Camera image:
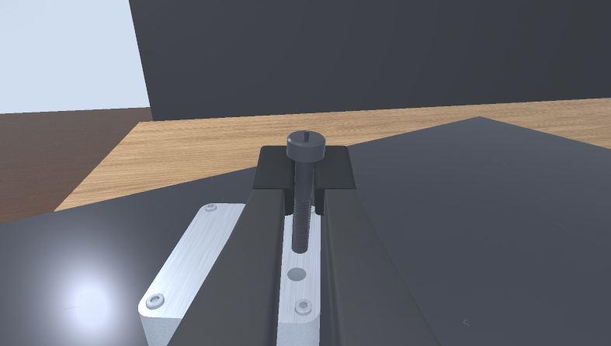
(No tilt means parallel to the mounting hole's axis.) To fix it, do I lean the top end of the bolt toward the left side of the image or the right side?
Left side
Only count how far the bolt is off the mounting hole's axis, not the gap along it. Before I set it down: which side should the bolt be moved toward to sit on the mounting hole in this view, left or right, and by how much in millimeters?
Left, 1.2 millimeters
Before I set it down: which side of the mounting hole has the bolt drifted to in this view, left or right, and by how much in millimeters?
Right, 1.2 millimeters
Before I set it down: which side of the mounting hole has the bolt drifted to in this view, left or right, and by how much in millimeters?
Right, 1.2 millimeters
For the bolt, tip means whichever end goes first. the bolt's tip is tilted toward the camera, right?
no
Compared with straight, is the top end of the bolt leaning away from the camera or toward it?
Toward
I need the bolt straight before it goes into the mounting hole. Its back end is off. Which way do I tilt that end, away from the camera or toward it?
Away from the camera.
